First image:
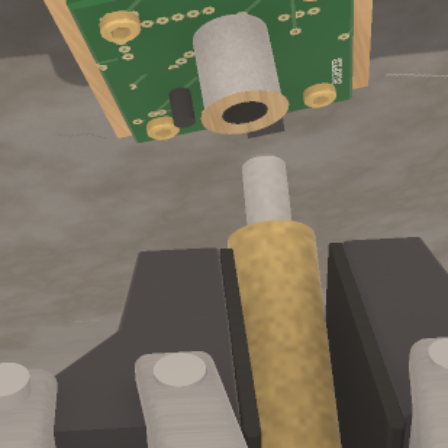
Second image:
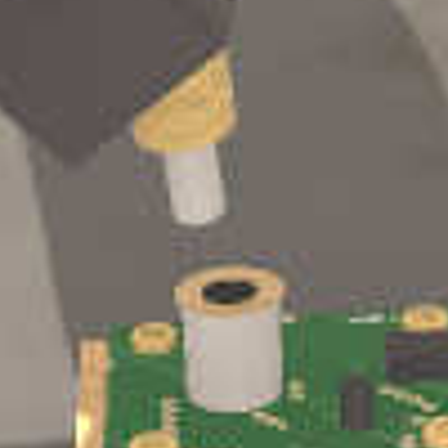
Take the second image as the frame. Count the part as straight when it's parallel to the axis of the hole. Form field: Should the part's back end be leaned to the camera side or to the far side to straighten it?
The back end should be leaned 4.7° to the far side.
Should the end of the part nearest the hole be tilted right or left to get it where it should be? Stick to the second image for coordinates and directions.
left
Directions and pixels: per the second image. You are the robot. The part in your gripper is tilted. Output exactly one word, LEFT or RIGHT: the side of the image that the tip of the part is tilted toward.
RIGHT
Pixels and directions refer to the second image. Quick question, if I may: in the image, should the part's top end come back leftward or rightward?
It should come back 5.5° rightward.
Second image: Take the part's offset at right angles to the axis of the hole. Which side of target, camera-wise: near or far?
Far.
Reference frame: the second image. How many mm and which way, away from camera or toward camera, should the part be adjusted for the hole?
1 mm toward the camera.
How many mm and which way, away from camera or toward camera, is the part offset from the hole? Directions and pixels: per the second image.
1 mm away from the camera.
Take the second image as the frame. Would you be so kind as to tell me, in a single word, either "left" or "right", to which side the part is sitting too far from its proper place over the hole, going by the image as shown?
left
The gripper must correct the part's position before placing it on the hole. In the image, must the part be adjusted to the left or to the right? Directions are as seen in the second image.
To the right
